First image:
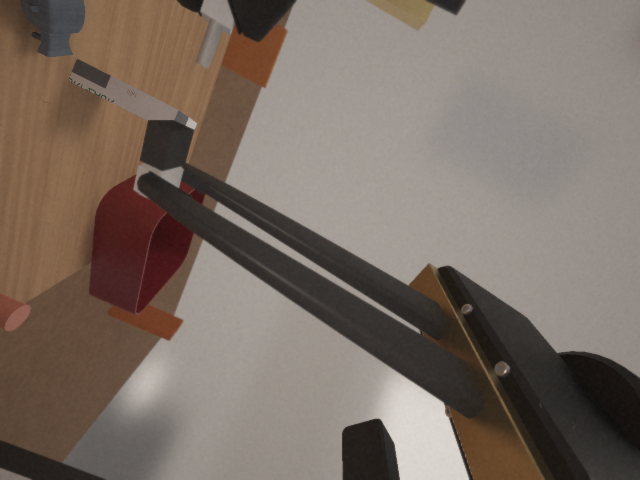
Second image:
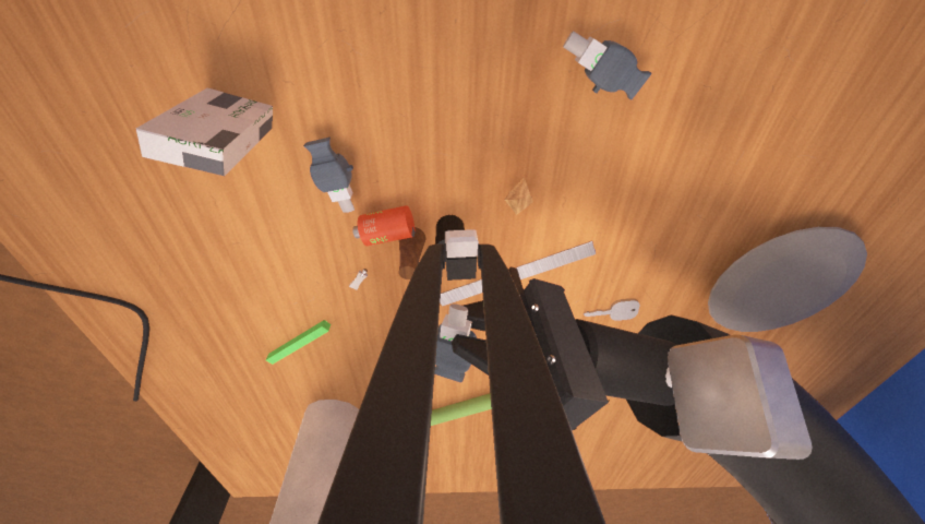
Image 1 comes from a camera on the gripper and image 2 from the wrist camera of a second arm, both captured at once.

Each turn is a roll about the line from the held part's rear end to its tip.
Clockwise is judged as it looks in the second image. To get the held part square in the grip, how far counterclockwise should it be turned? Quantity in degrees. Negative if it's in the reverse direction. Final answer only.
22.1
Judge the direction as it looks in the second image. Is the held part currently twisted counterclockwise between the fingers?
no
